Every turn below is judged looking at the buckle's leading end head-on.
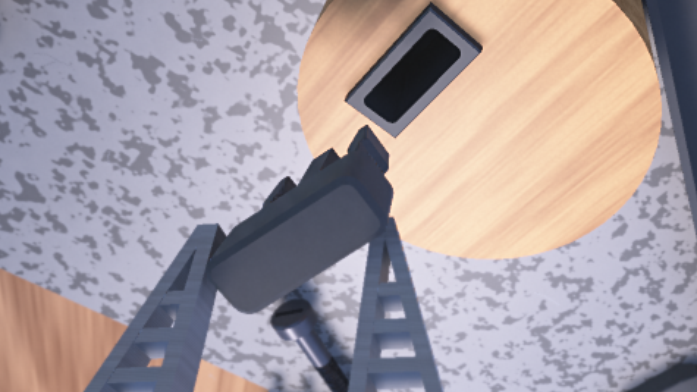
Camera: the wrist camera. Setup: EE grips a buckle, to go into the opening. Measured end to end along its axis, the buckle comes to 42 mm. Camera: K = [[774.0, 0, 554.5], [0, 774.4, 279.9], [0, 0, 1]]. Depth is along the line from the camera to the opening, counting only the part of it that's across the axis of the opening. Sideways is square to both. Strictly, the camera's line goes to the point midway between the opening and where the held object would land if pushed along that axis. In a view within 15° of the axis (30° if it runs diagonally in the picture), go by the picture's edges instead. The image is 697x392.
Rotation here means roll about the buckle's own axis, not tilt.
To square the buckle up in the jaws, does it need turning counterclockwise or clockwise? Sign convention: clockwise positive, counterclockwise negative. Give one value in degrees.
-28
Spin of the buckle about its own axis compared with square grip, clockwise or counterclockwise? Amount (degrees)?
28° clockwise
